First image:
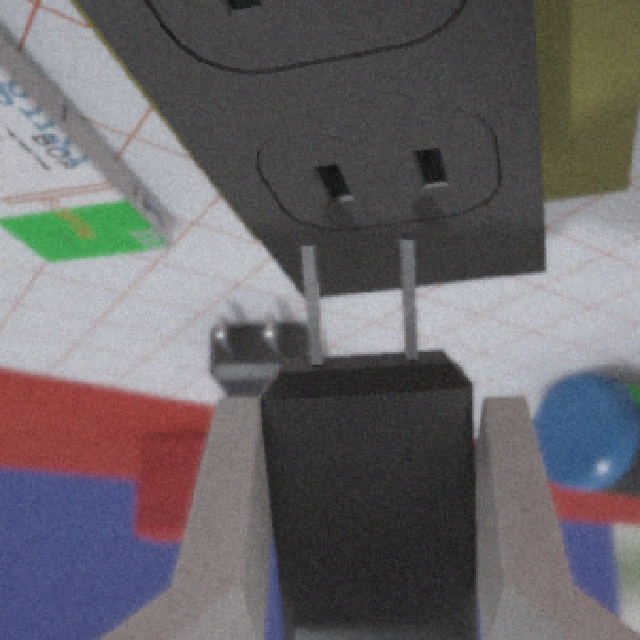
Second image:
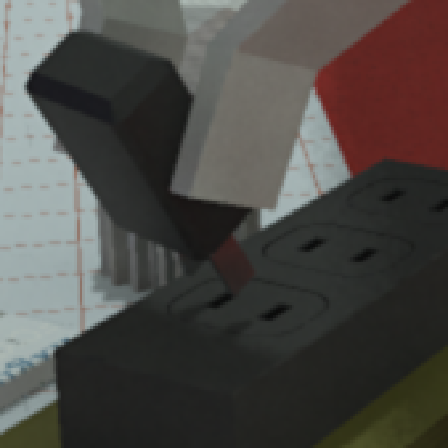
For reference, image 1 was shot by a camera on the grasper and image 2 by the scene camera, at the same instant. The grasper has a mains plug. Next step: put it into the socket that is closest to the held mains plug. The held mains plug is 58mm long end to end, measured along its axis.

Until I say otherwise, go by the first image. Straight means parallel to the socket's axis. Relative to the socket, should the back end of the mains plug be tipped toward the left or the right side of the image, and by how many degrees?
Toward the left side, 2 degrees
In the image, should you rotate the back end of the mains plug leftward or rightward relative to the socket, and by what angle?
Leftward, 2°
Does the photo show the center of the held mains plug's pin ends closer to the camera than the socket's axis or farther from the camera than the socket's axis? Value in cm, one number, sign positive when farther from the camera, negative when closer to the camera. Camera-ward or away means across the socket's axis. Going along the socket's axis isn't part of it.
0.36
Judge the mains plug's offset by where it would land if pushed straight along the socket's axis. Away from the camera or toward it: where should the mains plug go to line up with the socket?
Toward it
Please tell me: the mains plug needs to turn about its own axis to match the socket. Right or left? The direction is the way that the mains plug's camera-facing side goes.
Left
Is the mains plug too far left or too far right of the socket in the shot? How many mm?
Left, 3.2 mm
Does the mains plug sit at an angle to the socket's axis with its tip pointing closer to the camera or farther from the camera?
Closer
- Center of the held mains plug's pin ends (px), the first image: x=357, y=239
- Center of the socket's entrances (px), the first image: x=381, y=176
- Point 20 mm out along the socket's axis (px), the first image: x=384, y=324
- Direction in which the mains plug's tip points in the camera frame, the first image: [-0.06, -0.95, -0.29]
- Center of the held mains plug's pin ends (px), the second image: x=221, y=275
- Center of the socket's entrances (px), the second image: x=247, y=305
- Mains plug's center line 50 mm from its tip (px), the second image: x=110, y=97
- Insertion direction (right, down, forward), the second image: [0.02, 0.95, 0.31]
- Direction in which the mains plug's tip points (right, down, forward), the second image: [0.34, 0.69, 0.64]
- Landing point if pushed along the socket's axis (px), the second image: x=223, y=306
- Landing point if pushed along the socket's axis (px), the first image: x=357, y=192
